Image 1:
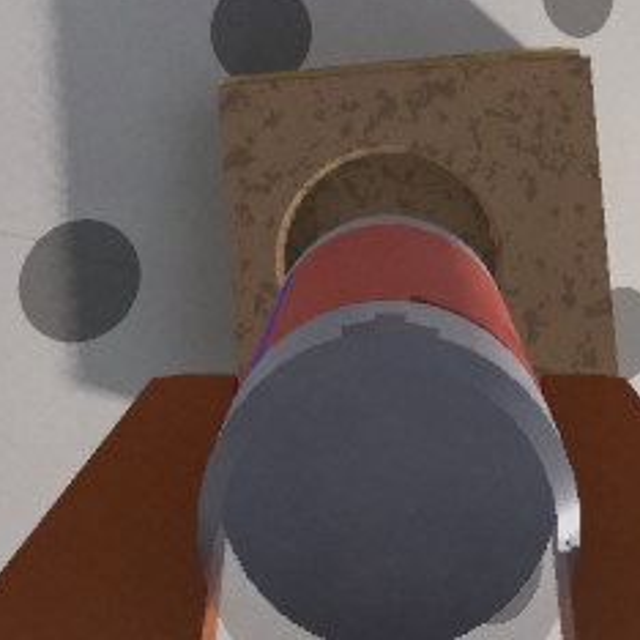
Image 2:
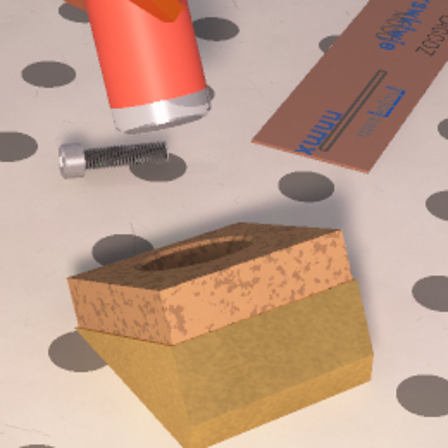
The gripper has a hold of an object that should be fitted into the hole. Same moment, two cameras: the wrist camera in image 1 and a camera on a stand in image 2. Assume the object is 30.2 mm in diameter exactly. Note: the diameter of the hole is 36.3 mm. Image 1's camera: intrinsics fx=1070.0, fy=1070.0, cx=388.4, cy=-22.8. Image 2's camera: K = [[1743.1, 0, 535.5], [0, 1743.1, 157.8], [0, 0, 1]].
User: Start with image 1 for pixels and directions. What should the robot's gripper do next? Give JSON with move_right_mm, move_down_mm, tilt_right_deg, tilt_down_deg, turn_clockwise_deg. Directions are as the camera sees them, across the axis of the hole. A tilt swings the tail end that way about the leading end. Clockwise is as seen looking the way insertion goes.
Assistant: {"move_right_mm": 0.0, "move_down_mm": 0.0, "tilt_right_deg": 0, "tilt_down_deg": 0, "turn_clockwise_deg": 0}
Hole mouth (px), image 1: (389, 260)
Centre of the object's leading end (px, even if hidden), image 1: (388, 328)
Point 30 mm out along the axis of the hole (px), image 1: (389, 305)
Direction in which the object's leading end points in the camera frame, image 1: [0.00, 0.05, 1.00]
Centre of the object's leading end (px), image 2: (165, 124)
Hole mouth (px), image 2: (195, 253)
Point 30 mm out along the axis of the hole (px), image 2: (173, 160)
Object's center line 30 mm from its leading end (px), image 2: (142, 29)
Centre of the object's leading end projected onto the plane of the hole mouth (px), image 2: (195, 253)
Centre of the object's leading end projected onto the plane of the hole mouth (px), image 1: (389, 260)
